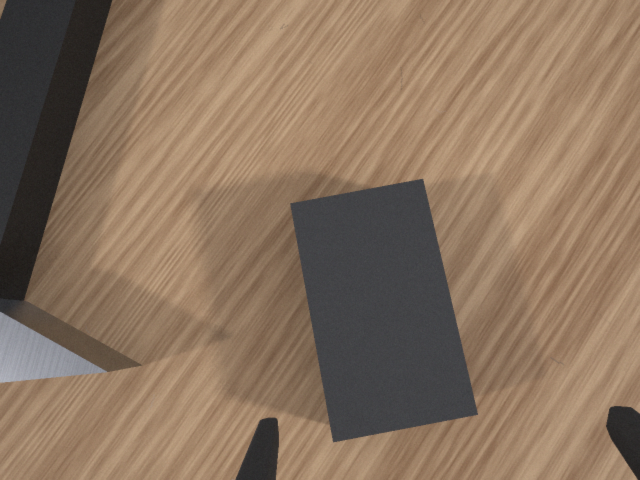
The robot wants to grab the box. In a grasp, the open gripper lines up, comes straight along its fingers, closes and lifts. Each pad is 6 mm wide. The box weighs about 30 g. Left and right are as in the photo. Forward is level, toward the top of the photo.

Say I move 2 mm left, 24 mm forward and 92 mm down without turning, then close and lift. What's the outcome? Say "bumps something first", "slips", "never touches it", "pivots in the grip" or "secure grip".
secure grip

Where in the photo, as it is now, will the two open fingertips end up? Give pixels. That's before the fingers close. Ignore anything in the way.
[300, 313] and [459, 307]
